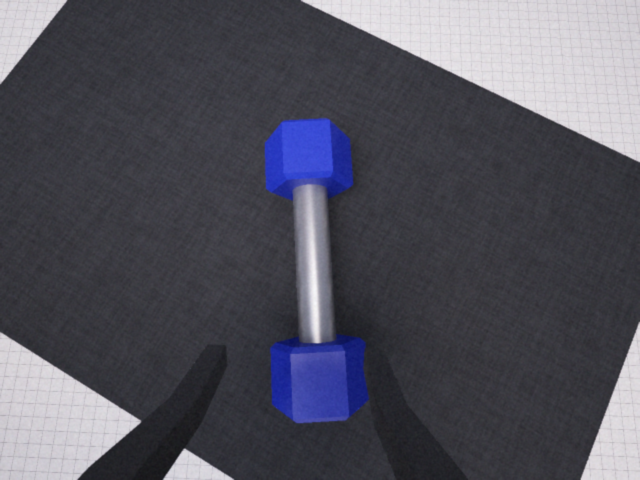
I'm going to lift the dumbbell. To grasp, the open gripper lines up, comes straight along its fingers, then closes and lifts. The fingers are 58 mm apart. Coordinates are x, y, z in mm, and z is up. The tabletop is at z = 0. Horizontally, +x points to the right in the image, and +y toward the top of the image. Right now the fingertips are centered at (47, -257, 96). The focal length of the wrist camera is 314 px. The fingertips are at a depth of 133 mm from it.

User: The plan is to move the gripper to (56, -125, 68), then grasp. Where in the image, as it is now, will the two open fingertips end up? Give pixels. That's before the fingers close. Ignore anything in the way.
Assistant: (267, 108) and (367, 110)

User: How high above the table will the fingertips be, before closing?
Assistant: 68 mm

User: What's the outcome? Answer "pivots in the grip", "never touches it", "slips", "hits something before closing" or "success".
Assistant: never touches it

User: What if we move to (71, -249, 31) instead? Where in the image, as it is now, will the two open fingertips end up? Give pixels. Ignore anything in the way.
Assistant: (296, 321) and (388, 323)

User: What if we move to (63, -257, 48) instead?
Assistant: (279, 339) and (380, 341)

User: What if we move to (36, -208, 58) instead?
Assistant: (230, 251) and (332, 253)

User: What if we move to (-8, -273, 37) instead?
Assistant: (162, 362) and (258, 364)
